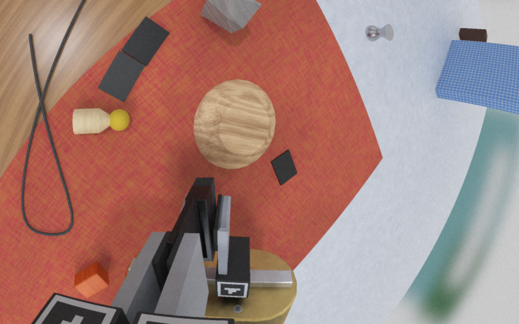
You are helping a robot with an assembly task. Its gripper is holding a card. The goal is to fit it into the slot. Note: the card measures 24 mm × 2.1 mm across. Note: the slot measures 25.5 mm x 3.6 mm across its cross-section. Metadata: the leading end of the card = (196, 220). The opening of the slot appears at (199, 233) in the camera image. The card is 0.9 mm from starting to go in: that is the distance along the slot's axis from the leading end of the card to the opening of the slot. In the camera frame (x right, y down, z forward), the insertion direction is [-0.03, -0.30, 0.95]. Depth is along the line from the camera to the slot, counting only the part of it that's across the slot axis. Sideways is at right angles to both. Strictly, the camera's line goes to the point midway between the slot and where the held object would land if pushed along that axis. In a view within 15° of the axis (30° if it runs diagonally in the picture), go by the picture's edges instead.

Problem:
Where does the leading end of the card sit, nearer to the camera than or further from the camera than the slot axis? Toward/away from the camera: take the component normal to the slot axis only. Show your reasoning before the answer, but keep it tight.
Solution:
Leading end at (196, 220), slot at (199, 233)
Gap along the axis ≈ 0.9 mm
Pushed straight in, it lands at (197, 219)
Its miss has a component of 12.0 px nearer to the camera
Scale that way ≈ 2.06 px/mm
Offset = 12.0 / 2.06 = 5.8 mm
Answer: Nearer
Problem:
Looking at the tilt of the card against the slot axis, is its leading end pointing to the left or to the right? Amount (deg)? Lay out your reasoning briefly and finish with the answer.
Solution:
Leading end at (196, 220)
10 mm back along its center line: (191, 234)
If it were straight, that would be at (191, 234)
The difference has a component of 0.0 px to the right
At about 2.8 px/mm, that's 0.0 / 2.8 = 0.0 mm
Its tail end leans asin(0.0 / 10) = 0° that way
Answer: 0°
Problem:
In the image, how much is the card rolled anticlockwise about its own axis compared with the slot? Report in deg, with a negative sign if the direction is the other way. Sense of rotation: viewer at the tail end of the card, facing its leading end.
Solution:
0
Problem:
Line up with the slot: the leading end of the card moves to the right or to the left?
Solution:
Right
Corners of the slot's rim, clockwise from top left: (191, 205), (200, 205), (207, 257), (199, 257)
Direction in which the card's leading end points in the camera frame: [-0.03, -0.30, 0.95]
